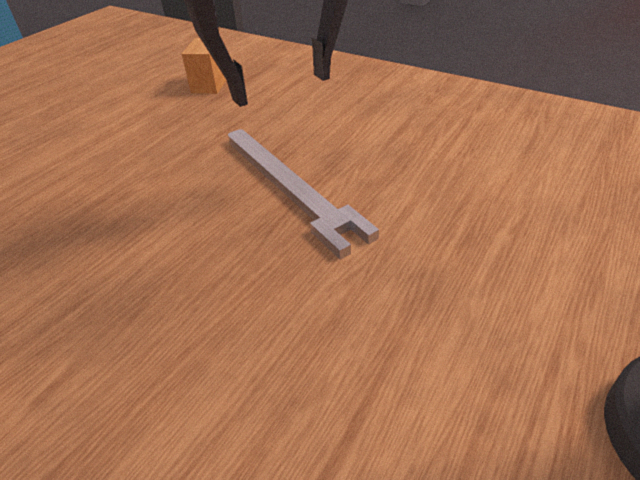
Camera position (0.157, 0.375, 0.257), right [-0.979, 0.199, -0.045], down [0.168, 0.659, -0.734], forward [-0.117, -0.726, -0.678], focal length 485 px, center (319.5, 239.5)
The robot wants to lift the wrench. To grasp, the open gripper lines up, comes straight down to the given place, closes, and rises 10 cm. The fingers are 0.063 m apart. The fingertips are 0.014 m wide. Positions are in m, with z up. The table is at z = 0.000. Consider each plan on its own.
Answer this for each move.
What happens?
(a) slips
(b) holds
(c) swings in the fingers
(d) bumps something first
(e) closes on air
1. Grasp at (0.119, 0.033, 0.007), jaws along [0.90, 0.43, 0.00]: b
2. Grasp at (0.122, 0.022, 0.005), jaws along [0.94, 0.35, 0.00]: b
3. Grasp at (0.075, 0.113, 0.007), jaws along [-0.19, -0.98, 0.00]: a
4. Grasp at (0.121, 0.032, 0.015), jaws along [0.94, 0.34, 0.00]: e
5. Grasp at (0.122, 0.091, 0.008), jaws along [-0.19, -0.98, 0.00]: d
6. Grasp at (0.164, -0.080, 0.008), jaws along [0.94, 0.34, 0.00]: e
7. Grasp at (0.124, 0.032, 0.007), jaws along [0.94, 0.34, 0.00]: b
